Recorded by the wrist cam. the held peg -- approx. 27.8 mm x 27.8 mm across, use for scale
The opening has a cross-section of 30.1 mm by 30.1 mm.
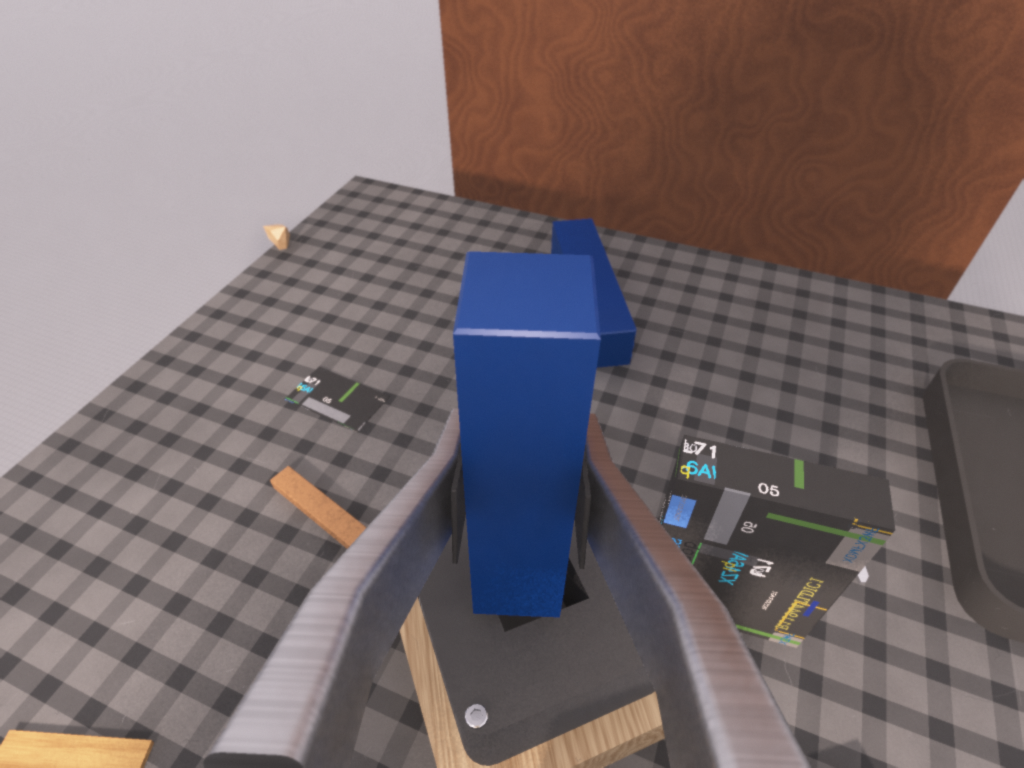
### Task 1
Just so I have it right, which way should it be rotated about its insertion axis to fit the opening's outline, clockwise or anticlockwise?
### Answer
Anticlockwise
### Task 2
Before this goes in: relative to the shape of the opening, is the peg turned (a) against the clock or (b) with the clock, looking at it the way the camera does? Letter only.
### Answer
b
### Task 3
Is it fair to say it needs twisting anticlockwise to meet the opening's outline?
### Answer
Yes
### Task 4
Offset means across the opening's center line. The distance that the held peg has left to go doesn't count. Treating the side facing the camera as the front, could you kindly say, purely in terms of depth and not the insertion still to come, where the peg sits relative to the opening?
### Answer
In front of it
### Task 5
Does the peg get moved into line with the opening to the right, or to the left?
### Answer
right
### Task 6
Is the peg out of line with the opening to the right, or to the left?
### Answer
left
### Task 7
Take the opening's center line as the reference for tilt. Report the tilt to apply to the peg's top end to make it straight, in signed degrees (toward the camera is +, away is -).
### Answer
+2°
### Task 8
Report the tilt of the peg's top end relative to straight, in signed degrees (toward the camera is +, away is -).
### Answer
-2°
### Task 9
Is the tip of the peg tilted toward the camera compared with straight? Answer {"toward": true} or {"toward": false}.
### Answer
{"toward": true}
